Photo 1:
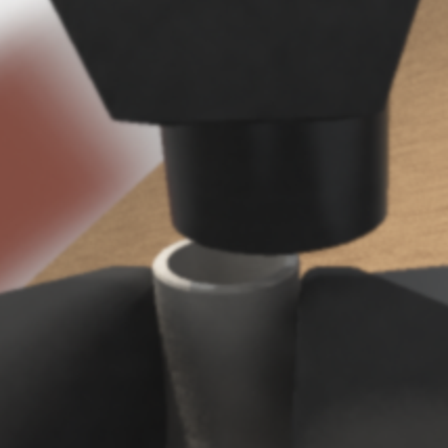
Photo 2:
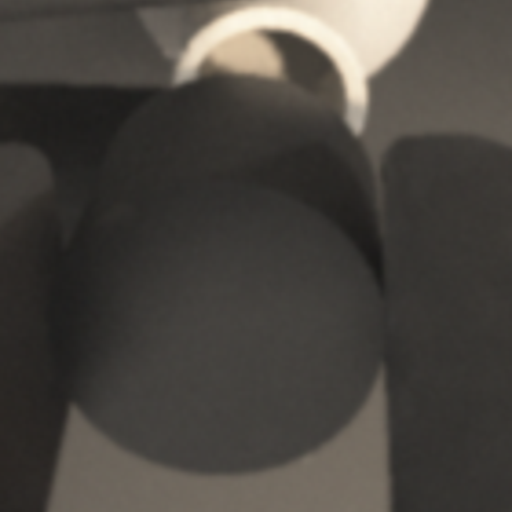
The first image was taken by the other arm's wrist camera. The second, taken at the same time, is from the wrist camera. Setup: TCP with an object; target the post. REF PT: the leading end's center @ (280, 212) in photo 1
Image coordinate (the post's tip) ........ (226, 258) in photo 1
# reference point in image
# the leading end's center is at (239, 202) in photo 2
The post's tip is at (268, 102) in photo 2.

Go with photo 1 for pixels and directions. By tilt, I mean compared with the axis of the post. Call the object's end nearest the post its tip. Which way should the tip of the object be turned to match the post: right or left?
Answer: Left
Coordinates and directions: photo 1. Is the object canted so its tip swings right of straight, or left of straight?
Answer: Right
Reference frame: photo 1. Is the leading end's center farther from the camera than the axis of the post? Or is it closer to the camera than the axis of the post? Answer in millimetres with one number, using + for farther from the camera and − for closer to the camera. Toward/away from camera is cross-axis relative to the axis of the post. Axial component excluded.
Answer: -3
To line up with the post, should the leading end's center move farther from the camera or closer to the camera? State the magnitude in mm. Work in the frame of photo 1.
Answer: Farther, 3 mm
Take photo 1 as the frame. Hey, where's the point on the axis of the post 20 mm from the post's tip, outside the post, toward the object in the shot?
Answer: (216, 47)
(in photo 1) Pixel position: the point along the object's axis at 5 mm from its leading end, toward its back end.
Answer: (277, 159)
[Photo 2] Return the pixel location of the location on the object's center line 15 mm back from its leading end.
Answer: (221, 306)
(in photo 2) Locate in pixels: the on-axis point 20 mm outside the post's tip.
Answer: (258, 228)
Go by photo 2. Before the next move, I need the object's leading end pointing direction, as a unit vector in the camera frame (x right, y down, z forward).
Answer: [-0.02, -0.38, 0.92]
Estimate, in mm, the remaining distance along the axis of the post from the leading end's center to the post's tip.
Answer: 6 mm
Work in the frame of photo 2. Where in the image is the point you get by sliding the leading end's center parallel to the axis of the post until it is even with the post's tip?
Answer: (243, 169)
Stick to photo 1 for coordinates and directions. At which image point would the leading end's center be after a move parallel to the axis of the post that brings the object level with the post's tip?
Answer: (281, 267)
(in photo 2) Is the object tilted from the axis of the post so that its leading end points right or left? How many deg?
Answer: Right, 1.3 degrees
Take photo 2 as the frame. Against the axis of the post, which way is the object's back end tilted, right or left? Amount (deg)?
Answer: Left, 1.3 degrees
